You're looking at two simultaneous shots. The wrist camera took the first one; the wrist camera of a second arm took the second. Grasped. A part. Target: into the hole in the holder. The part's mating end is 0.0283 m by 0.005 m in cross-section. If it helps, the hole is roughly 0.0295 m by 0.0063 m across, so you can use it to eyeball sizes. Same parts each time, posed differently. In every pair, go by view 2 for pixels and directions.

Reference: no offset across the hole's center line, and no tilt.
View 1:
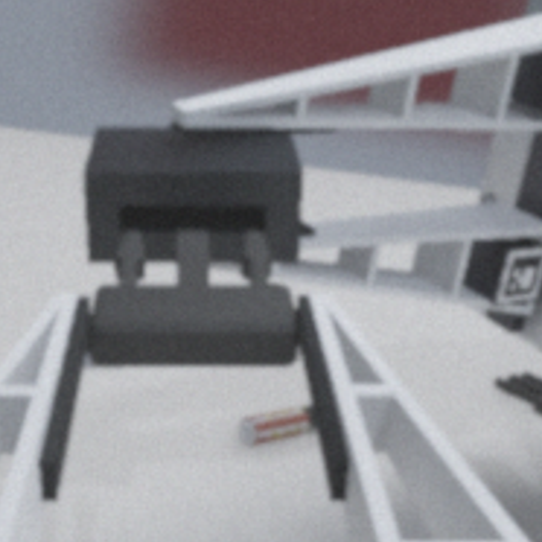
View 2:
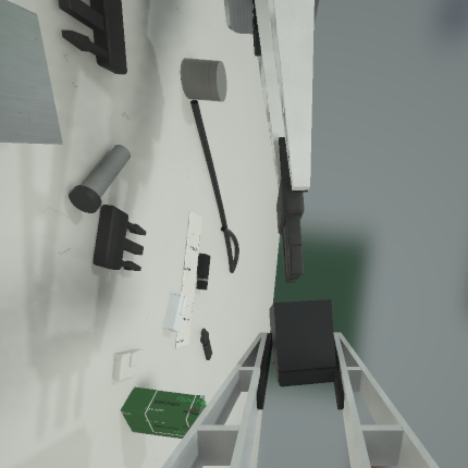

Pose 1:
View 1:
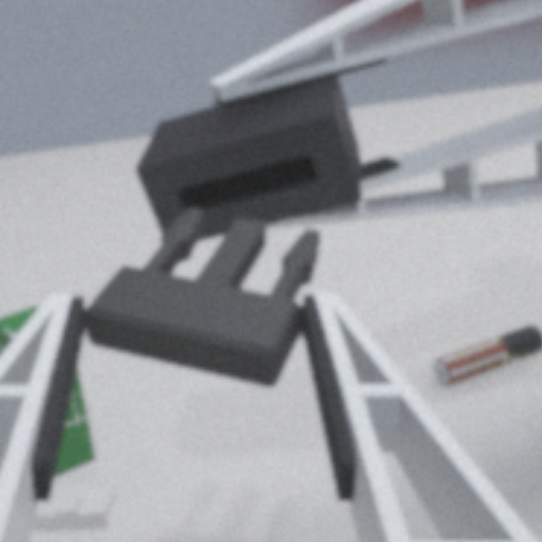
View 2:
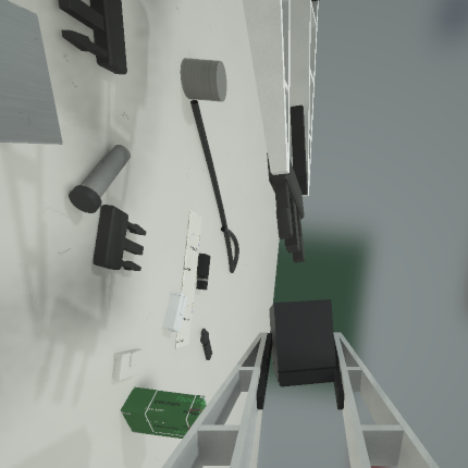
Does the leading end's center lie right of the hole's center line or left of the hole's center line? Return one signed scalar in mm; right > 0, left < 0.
0.5
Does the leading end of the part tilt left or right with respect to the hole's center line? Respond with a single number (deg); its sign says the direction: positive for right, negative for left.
1
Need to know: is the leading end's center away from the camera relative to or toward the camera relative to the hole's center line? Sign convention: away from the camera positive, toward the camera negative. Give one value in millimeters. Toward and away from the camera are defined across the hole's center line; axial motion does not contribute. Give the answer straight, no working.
-3.5
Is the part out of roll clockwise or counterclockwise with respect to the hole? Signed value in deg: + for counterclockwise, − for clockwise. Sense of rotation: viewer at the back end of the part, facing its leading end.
-19

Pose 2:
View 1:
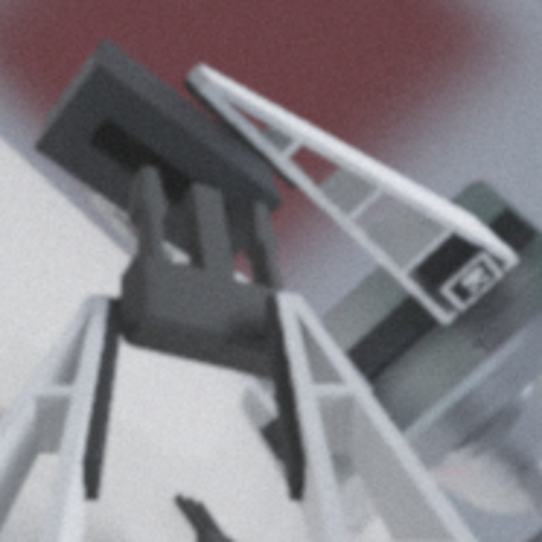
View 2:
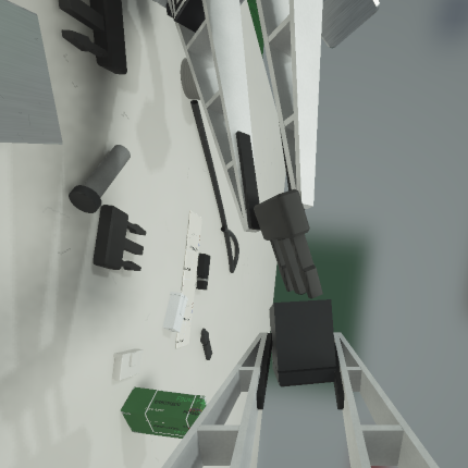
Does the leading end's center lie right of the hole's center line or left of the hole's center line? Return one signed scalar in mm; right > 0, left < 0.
3.5
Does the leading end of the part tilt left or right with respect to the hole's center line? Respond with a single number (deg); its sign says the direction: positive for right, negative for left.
14
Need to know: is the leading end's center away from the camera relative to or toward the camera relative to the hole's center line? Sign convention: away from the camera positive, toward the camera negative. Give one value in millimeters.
-6.7
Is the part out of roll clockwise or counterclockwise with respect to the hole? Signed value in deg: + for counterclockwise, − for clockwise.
12

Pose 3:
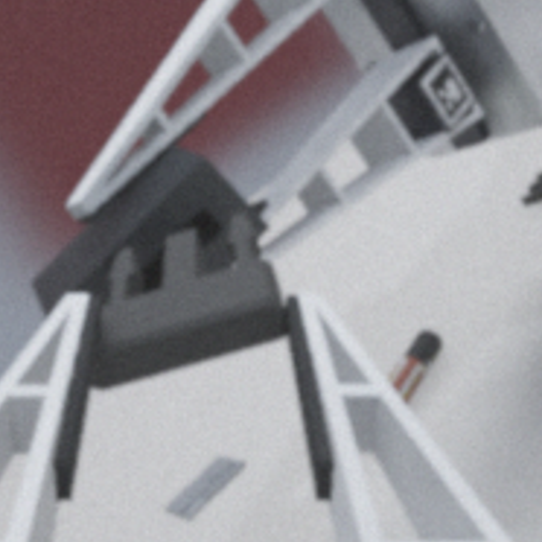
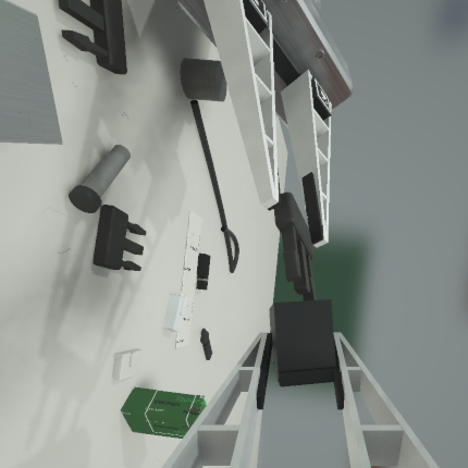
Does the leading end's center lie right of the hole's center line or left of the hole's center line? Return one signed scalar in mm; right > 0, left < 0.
3.2
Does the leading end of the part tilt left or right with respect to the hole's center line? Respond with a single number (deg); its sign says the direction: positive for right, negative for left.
2
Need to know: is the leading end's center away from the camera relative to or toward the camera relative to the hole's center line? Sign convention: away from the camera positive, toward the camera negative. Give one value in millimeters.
-6.6
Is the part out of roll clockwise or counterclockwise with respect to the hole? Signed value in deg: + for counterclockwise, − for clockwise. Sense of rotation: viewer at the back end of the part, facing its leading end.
-22

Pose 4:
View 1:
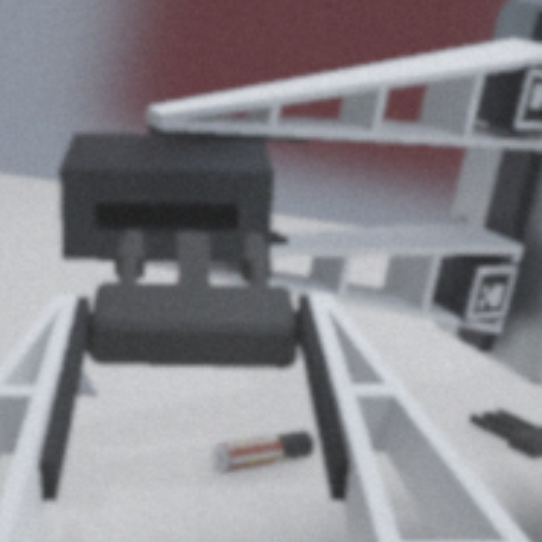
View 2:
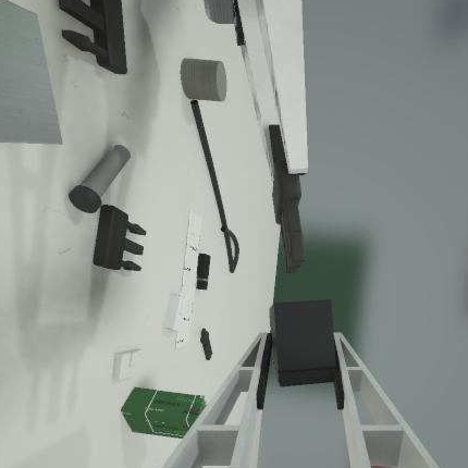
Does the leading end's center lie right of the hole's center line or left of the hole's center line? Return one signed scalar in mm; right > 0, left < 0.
0.9
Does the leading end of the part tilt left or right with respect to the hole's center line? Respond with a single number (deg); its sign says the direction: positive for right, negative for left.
4
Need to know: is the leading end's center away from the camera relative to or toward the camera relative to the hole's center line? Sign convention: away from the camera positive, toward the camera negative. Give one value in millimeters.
-5.2
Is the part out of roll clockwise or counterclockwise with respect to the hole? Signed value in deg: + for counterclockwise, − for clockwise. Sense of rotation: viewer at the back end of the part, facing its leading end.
0
